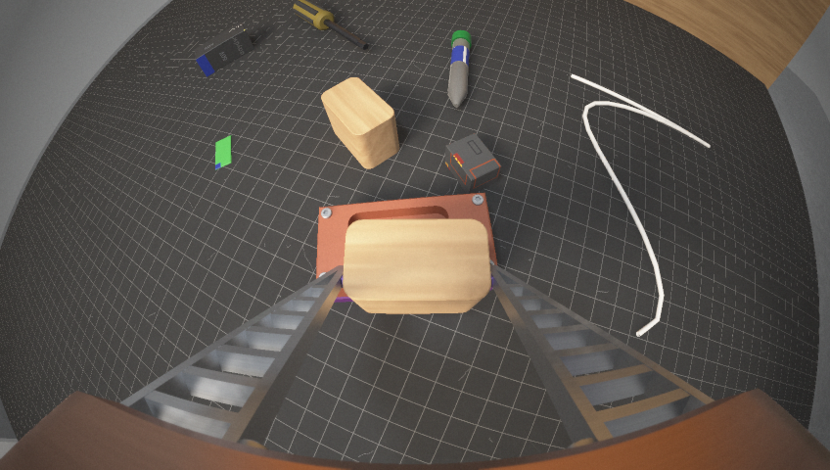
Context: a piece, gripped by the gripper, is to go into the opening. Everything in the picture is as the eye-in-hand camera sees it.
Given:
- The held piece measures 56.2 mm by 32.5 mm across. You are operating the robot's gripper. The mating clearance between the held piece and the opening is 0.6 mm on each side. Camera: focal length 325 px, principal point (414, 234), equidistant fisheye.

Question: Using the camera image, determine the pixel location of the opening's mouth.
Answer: (398, 236)

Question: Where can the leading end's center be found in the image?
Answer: (417, 281)

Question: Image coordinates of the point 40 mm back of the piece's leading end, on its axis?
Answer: (416, 258)

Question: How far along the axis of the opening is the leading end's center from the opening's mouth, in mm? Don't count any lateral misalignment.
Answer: 7.5 mm

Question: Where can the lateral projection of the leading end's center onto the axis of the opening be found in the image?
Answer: (397, 231)

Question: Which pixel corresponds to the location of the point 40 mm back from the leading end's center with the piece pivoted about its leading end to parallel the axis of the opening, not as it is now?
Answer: (412, 256)

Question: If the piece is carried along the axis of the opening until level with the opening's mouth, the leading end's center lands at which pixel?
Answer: (417, 284)

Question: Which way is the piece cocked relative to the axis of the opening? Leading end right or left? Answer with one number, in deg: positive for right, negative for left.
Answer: -2.2

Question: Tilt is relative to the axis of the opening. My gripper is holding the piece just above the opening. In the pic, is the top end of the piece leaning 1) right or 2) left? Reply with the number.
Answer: 1

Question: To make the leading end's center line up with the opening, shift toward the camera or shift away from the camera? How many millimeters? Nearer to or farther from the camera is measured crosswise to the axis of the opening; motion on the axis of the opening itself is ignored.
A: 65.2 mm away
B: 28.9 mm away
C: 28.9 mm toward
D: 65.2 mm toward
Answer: B

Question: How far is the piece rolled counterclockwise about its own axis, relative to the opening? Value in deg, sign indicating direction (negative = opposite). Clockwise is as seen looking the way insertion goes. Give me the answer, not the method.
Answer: -3.9

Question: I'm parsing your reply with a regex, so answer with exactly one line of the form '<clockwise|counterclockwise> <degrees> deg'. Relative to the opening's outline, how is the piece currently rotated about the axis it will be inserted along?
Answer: clockwise 3.9 deg

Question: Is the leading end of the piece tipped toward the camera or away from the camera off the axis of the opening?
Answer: away

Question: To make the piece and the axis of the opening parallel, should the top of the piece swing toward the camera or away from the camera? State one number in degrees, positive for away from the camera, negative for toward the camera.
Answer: 1.7
